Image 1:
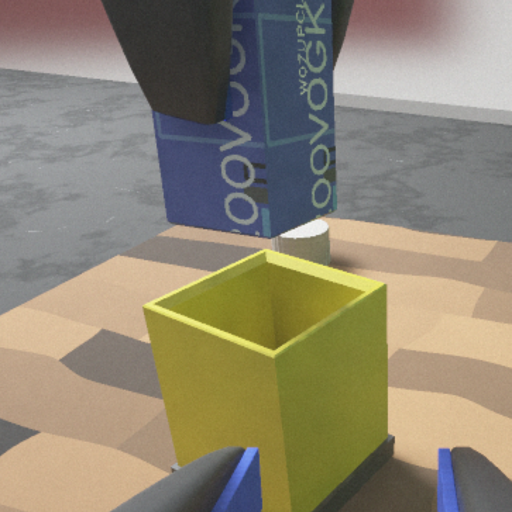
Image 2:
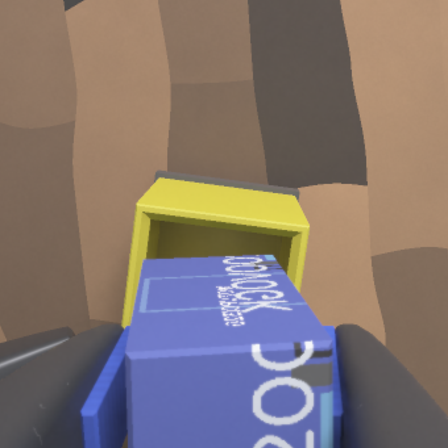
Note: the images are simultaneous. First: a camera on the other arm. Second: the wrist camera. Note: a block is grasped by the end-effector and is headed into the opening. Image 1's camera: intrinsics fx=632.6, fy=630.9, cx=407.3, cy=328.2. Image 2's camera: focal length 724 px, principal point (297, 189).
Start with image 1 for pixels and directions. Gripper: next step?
Swing the block's back end 5° toward the camera, pivoting on its tip. Twist it 8° clockwise, as seen from its back end. Then push it straight in.
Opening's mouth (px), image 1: (269, 293)
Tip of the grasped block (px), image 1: (256, 218)
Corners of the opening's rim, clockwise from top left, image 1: (164, 302), (265, 255), (367, 285), (273, 344)
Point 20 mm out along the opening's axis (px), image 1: (260, 216)
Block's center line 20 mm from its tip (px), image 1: (248, 129)
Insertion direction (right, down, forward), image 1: [-0.01, 0.87, 0.50]
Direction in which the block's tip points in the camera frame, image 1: [-0.02, 0.91, 0.41]
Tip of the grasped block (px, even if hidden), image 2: (209, 318)
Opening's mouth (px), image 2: (212, 299)
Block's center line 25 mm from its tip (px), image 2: (216, 356)
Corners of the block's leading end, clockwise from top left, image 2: (147, 262), (268, 257), (269, 372), (150, 380)
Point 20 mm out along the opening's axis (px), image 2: (209, 325)
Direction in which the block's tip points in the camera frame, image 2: [-0.17, -0.10, 0.98]
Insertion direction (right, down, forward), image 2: [-0.08, -0.14, 0.99]
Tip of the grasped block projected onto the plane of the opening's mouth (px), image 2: (213, 293)
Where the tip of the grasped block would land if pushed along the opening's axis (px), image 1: (264, 292)
